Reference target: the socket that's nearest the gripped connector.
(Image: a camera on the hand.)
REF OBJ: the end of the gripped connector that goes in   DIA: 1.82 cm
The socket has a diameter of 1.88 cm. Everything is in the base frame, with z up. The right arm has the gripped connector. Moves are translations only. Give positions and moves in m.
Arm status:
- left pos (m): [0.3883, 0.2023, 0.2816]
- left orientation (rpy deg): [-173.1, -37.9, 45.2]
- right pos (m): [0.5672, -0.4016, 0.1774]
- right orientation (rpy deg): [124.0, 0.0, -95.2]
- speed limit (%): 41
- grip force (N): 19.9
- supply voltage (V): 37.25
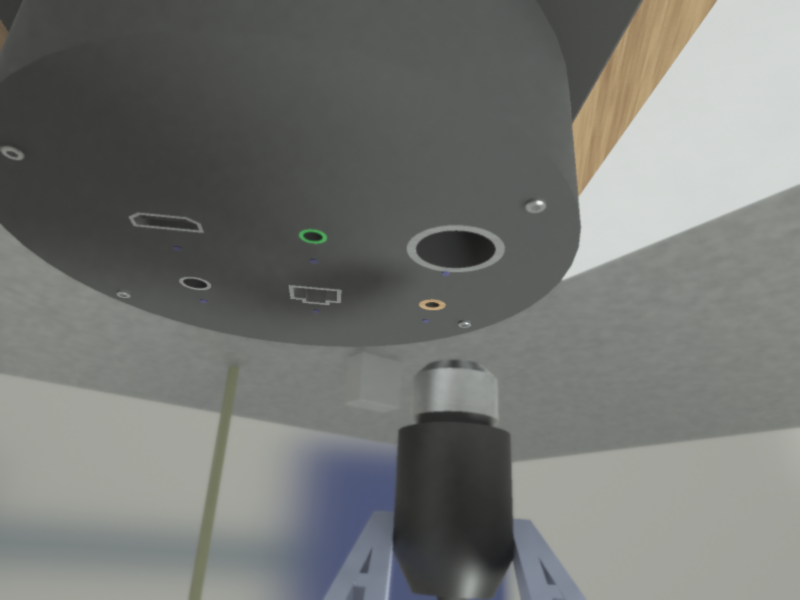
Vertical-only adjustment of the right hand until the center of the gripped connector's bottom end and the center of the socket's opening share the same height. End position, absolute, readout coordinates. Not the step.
[0.5672, -0.4016, 0.1485]
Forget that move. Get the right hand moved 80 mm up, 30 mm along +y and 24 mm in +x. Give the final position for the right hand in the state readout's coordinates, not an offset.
[0.5912, -0.3716, 0.2574]
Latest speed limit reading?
41%
